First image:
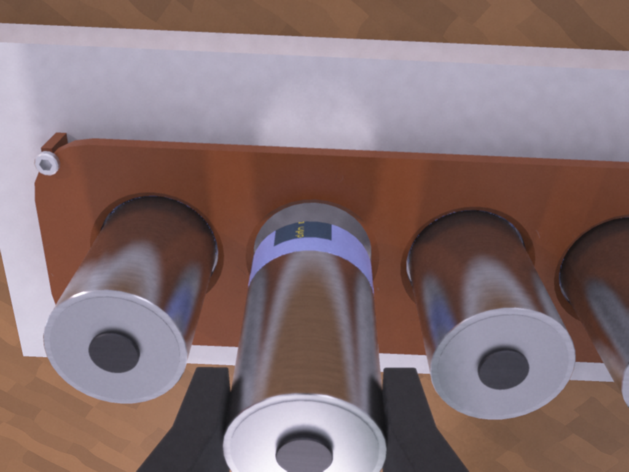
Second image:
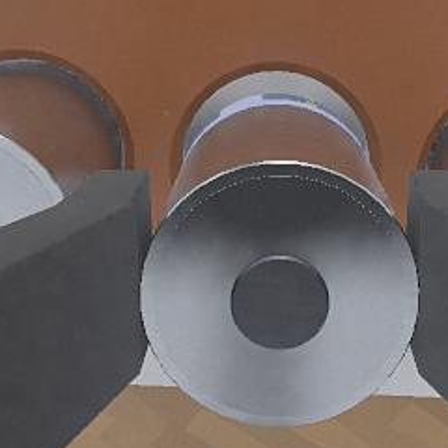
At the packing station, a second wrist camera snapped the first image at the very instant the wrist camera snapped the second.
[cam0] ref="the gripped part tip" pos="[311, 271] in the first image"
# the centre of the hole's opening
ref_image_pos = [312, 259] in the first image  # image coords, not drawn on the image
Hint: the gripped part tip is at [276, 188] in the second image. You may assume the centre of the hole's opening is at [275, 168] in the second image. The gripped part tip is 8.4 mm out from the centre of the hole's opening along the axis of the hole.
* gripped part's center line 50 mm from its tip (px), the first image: [306, 410]
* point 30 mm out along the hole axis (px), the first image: [310, 322]
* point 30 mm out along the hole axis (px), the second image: [275, 221]
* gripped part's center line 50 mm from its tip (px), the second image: [278, 273]
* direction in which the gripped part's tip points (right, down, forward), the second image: [-0.01, -0.29, 0.96]
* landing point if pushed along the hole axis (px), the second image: [276, 175]
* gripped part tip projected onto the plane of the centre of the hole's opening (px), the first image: [312, 255]
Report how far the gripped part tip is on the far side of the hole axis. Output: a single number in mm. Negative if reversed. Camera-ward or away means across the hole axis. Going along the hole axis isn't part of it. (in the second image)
1
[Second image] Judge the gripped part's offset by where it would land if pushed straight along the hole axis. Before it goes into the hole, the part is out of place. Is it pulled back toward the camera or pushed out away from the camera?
Pushed out
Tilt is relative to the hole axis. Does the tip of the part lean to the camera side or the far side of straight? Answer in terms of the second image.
It leans to the far side, by 4.3°.
